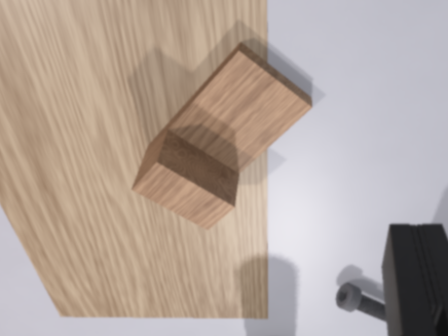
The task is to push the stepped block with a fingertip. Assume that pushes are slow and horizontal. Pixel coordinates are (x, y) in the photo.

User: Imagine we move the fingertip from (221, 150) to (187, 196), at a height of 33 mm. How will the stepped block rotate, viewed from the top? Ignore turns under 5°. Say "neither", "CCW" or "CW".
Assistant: neither
